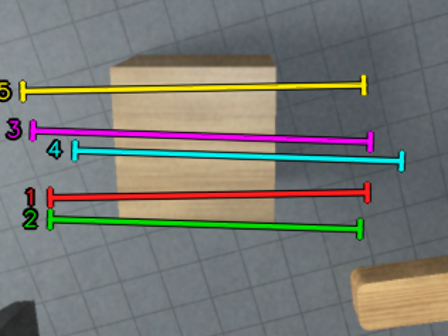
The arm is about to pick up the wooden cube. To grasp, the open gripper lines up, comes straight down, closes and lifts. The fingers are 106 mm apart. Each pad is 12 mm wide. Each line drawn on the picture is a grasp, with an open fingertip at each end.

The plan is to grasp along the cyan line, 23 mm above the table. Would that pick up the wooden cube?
Yes.
